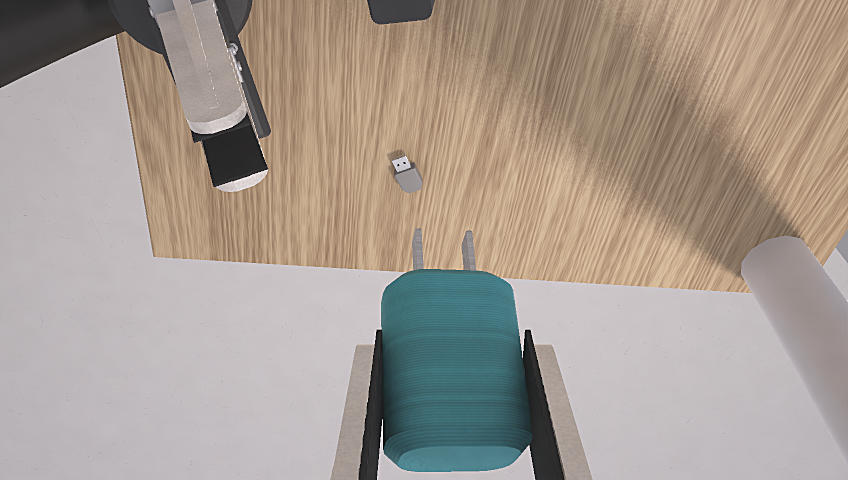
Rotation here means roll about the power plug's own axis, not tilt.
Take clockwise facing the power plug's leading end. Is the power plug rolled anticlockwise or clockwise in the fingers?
anticlockwise
